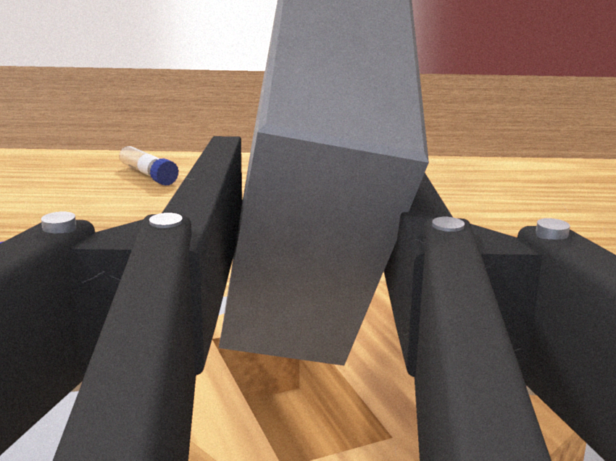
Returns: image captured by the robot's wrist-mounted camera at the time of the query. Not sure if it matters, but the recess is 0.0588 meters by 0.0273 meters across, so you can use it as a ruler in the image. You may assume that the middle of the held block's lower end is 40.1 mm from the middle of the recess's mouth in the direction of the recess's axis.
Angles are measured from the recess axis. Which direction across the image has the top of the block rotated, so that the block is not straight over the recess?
Right

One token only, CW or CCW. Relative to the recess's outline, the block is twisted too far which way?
CW

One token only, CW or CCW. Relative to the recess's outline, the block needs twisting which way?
CCW

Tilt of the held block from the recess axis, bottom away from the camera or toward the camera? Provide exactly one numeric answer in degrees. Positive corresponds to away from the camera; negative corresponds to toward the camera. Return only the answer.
25.7

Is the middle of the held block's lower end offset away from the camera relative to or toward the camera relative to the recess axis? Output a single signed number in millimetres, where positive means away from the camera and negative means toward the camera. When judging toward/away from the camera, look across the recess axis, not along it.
-7.1

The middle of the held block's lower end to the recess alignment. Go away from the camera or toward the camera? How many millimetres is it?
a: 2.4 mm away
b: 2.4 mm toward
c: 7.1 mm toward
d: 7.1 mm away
d

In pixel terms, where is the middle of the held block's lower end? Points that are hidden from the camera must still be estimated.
[290, 253]

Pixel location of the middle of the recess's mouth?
[292, 383]

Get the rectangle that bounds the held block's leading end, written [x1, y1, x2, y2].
[223, 165, 342, 363]

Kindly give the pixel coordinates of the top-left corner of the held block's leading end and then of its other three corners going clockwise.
[251, 165], [342, 181], [338, 363], [223, 347]

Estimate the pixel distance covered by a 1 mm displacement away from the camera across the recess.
2.2

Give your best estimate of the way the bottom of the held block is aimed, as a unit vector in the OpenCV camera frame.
[-0.20, 0.69, 0.70]

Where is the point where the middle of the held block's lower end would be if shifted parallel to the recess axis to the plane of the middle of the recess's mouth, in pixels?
[290, 399]

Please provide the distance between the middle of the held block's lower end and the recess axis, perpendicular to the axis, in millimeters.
7.1 mm
